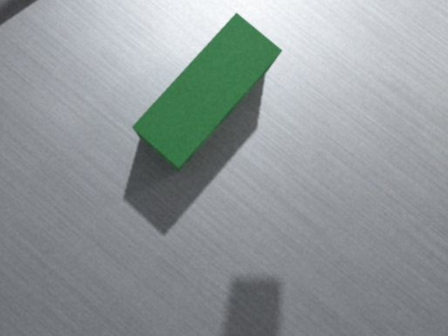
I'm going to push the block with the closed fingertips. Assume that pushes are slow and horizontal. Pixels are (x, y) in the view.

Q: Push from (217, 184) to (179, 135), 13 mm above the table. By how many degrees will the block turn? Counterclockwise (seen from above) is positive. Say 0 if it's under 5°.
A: -31

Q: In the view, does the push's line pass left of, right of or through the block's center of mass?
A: Left of it

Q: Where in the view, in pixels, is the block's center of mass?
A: (205, 97)
